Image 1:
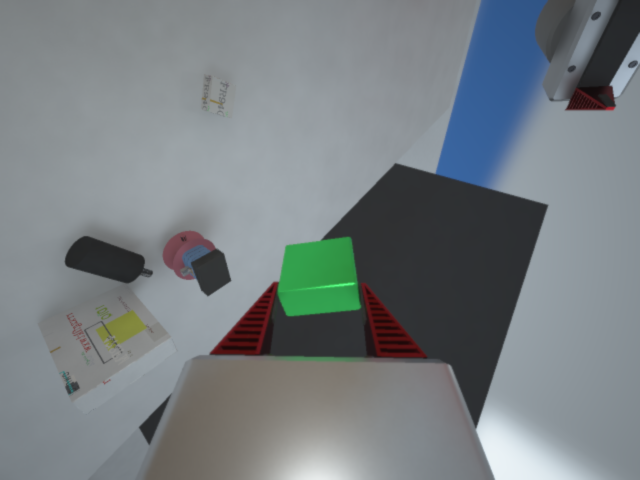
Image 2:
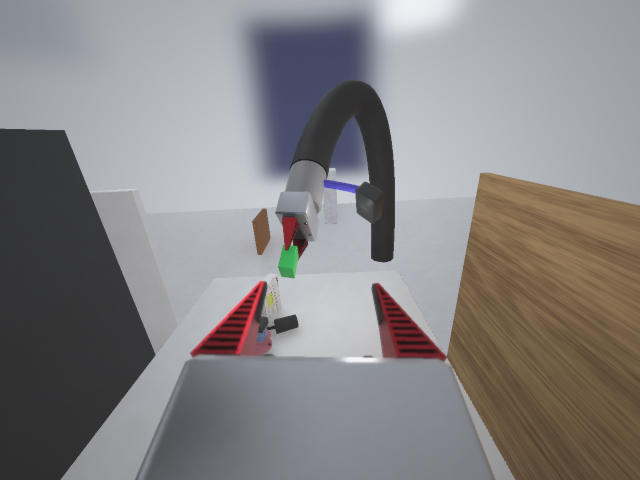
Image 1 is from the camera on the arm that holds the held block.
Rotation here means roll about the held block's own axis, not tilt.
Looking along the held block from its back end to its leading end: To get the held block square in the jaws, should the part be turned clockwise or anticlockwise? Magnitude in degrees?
10.6° clockwise
